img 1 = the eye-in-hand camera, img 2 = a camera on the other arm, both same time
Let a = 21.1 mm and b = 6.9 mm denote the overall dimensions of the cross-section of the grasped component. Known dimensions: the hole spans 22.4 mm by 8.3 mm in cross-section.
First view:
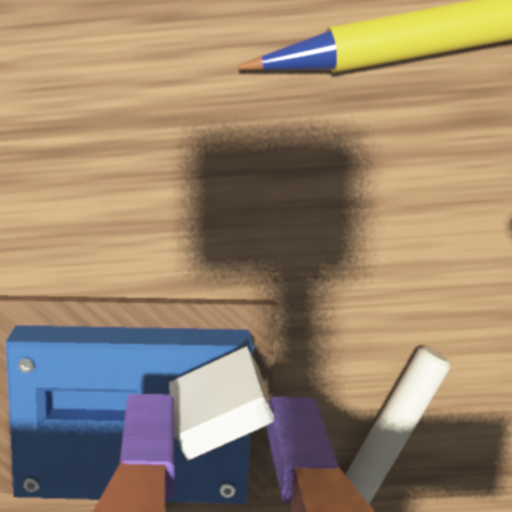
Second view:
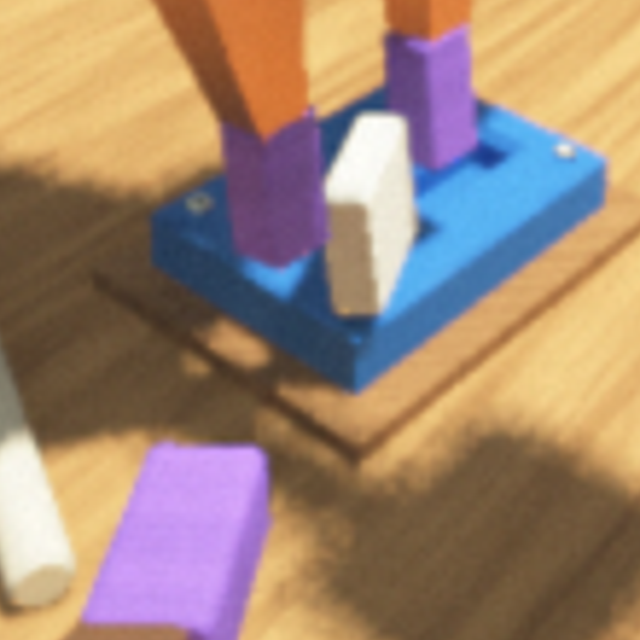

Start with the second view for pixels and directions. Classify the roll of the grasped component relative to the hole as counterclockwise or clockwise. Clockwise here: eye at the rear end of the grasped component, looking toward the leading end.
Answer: counterclockwise
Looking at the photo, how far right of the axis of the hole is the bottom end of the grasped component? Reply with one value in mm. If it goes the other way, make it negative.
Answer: -11.1
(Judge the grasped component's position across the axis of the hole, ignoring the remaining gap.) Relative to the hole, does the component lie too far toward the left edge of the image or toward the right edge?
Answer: It lies too far toward the left edge.
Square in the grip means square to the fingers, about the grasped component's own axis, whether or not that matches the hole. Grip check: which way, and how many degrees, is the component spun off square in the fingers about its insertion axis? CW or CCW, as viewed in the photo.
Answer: CCW 28°
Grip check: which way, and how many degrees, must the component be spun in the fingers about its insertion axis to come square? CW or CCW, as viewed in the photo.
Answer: CW 28°
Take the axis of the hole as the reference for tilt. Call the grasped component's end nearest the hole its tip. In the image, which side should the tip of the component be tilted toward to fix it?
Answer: Left
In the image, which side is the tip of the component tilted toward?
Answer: Right
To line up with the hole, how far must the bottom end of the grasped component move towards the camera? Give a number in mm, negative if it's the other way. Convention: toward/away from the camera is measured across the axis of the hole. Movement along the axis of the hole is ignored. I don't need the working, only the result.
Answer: -32.2
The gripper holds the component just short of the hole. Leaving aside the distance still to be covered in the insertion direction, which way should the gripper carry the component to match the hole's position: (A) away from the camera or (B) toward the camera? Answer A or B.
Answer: A
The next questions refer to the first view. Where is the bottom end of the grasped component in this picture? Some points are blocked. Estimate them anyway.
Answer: (213, 373)
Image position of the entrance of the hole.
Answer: (87, 410)
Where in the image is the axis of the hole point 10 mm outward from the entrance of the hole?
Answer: (81, 433)
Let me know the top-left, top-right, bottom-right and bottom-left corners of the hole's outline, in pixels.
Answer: (43, 394), (131, 396), (131, 425), (44, 423)
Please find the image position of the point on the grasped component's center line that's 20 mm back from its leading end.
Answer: (224, 428)
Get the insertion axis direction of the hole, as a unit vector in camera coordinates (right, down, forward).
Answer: [0.03, -0.21, 0.98]
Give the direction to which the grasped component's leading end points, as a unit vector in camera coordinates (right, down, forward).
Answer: [-0.02, -0.30, 0.95]
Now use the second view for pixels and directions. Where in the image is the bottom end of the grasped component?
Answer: (377, 271)
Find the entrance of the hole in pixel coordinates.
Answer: (451, 164)
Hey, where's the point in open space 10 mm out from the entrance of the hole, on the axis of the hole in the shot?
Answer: (453, 114)
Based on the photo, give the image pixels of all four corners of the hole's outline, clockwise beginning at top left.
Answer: (387, 183), (475, 128), (512, 146), (425, 203)
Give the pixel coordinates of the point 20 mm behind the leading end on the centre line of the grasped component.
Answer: (363, 157)
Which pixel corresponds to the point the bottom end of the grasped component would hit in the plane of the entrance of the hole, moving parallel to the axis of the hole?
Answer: (377, 287)
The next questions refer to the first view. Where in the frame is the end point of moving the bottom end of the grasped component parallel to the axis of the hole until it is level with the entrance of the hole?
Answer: (212, 367)
